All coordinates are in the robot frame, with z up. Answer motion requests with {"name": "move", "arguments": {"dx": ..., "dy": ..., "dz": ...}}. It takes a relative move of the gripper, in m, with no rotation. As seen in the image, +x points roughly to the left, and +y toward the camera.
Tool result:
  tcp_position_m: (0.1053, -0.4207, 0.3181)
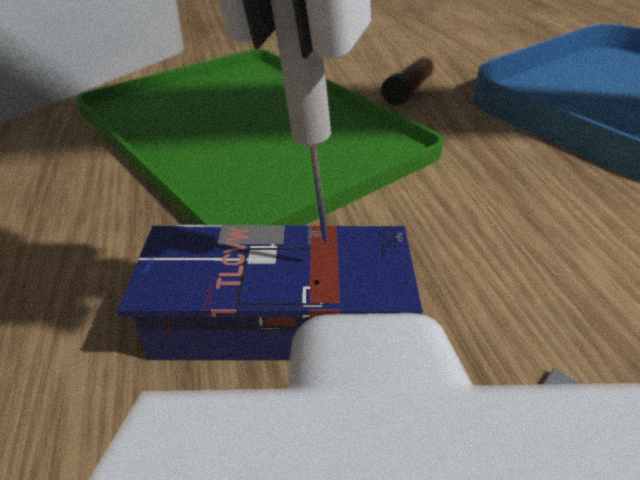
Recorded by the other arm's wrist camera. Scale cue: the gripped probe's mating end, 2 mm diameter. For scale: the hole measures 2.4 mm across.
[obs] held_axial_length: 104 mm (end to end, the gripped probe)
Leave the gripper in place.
{"name": "move", "arguments": {"dx": 0.0000, "dy": 0.0000, "dz": 0.0000}}
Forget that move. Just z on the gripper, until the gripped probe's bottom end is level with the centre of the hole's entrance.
{"name": "move", "arguments": {"dx": 0.0000, "dy": 0.0000, "dz": -0.0100}}
